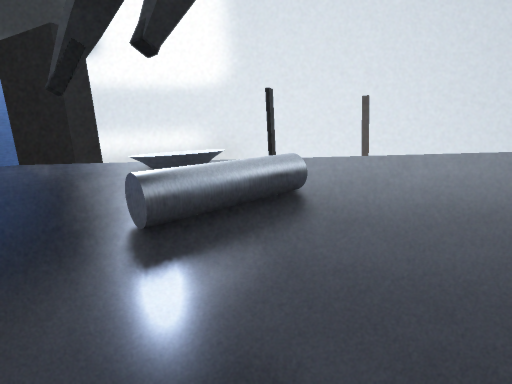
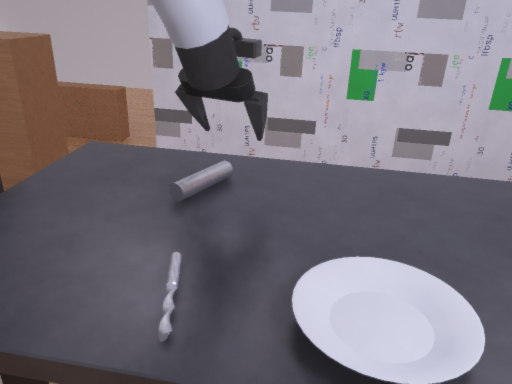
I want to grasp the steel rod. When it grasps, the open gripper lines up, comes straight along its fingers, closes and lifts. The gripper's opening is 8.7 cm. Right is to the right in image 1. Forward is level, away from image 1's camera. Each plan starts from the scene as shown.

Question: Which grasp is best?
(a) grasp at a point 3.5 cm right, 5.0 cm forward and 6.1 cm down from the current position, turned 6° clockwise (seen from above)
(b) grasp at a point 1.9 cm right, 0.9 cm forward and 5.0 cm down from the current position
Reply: (a)

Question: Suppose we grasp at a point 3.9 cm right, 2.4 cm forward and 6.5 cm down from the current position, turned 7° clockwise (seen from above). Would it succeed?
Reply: Yes.

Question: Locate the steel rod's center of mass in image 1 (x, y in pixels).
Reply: (231, 183)

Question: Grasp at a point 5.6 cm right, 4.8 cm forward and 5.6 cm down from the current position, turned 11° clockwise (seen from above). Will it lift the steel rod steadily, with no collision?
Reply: Yes

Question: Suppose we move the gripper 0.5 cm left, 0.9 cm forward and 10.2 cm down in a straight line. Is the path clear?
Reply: No

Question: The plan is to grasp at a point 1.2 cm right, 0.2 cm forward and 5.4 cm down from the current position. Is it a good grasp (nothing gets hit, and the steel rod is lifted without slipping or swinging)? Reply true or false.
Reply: false

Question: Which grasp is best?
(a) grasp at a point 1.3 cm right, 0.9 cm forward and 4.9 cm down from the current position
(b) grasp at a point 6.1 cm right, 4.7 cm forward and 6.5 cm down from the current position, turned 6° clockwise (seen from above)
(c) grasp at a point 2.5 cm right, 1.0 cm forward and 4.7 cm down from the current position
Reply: (b)

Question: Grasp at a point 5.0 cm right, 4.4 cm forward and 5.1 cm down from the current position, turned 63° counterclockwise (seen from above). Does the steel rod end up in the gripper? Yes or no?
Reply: No
